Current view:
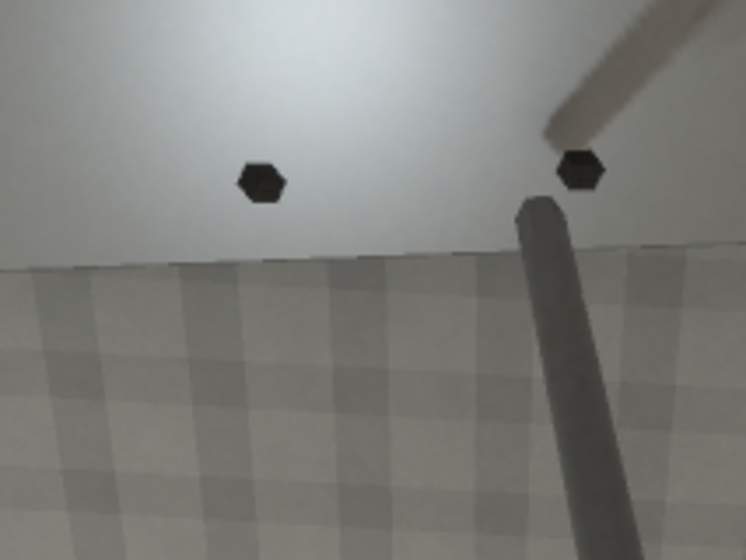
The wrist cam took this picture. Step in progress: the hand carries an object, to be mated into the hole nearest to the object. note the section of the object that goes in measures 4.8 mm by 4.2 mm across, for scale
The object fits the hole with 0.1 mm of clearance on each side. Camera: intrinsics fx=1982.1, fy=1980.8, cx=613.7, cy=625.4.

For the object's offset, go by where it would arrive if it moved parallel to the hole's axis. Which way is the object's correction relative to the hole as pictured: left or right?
Right
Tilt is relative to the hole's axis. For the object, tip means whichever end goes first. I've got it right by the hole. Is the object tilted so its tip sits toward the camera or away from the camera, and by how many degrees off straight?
Tip away from the camera, 3°
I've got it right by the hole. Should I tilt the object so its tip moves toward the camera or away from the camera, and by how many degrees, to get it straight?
Tip toward the camera, 3°
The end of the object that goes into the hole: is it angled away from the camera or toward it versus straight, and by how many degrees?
Away from the camera, 3°
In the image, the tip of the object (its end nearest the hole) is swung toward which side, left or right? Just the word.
left
